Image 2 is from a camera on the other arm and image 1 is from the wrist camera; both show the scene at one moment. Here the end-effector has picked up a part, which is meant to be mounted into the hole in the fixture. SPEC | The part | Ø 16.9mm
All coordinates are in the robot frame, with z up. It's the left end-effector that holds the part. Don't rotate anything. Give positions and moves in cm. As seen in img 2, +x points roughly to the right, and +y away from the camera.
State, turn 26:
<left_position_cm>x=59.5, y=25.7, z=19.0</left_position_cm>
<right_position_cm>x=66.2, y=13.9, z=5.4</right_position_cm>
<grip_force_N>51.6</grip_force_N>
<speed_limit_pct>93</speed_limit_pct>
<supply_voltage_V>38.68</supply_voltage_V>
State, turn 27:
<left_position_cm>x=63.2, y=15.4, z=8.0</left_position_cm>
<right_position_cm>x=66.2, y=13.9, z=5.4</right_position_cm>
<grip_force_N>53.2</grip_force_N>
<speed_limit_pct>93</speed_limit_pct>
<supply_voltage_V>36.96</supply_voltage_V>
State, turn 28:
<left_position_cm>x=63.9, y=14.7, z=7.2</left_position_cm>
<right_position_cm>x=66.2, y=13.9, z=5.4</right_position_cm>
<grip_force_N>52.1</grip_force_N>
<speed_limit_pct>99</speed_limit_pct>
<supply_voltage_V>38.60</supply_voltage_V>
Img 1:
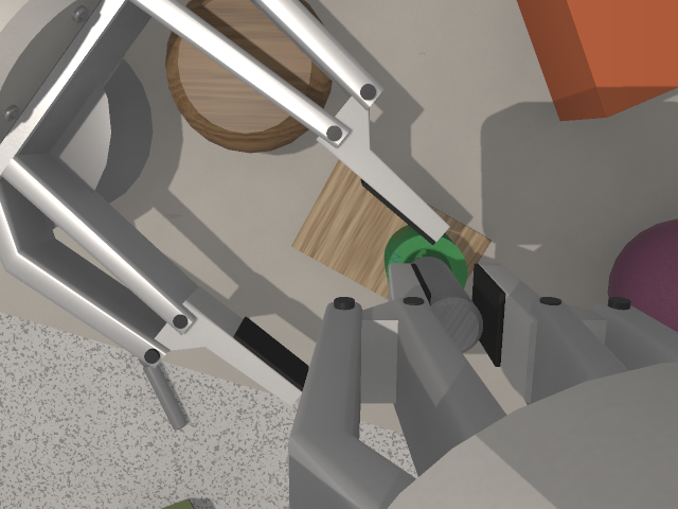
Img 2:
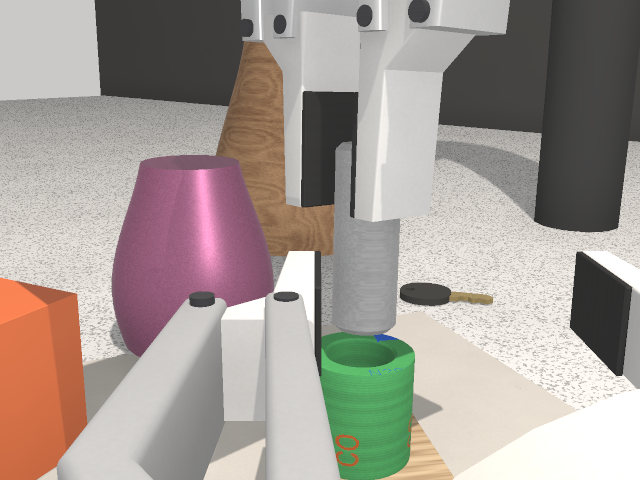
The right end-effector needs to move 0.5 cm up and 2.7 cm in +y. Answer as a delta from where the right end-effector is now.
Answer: x=0.0, y=2.7, z=0.5
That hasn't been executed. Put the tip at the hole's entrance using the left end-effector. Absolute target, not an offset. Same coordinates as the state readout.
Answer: x=63.8, y=14.8, z=6.5
